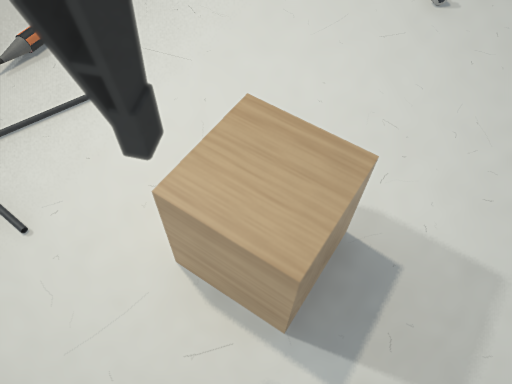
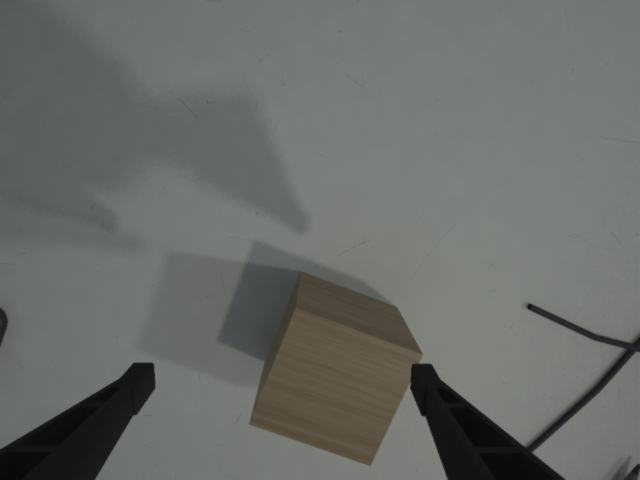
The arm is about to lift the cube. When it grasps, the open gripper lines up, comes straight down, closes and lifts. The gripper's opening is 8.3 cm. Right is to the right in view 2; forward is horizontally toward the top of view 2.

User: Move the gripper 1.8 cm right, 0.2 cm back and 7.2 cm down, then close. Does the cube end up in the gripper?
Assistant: No
